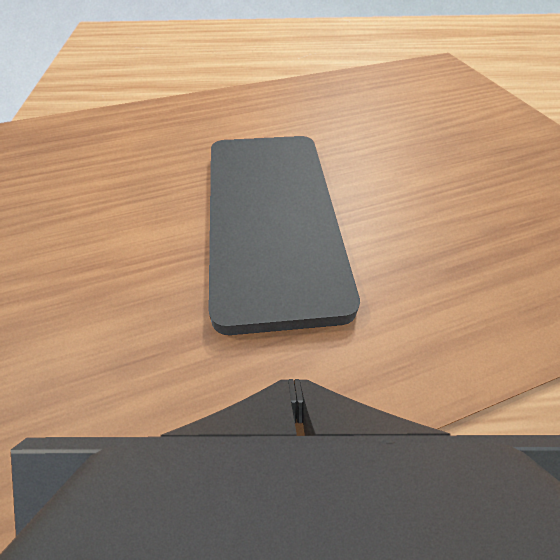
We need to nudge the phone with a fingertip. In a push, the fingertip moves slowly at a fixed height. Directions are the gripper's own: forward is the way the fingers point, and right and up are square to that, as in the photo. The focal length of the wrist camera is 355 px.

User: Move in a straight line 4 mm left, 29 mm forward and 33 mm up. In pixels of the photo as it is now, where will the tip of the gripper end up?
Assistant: (281, 293)

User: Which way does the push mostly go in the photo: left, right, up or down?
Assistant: up

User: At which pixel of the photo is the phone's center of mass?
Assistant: (272, 215)

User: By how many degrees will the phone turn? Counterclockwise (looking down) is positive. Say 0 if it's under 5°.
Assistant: 0

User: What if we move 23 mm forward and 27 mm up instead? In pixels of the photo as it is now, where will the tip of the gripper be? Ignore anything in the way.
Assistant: (291, 308)
